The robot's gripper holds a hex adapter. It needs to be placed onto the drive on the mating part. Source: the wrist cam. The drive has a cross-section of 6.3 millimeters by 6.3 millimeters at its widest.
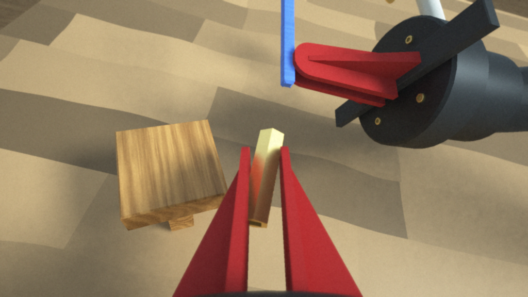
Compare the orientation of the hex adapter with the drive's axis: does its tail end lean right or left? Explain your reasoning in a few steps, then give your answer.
Leading end at [271, 135]
30 mm back along its center line: [260, 191]
If it were straight, that would be at [270, 196]
The difference has a component of 10.2 px left
At about 2.23 px/mm, that's 10.2 / 2.23 = 4.6 mm
Its tail end leans asin(4.6 / 30) = 9° that way, so its leading end points right
Final answer: left

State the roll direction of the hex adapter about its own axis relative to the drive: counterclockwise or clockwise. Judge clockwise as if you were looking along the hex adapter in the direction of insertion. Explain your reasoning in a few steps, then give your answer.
Across its leading end, its midline runs from [260, 133] to [283, 137]
Matched to the drive, that would run from [261, 131] to [282, 139]
So it's rolled about 16° counterclockwise
Final answer: counterclockwise

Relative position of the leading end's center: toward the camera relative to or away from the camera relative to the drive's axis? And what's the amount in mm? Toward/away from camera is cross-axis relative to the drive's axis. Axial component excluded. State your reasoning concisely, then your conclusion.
Leading end at [271, 135], drive at [287, 85]
Gap along the axis ≈ 30.6 mm
Pushed straight on, it lands at [272, 81]
Its miss has a component of 4.3 px toward the camera
Scale that way ≈ 1.01 px/mm
Offset = 4.3 / 1.01 = 4.3 mm
Final answer: toward, 4.3 mm

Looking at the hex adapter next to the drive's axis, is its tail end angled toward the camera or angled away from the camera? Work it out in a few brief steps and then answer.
If it were straight, the hex adapter would be seen about 69° from end-on
It's seen about 57° from end-on
Its tail end leans 69 - 57 = 12° toward the camera, so its leading end points away from the camera
Final answer: toward
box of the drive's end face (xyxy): [281, 82, 293, 88]
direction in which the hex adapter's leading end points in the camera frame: [0.19, -0.85, 0.50]
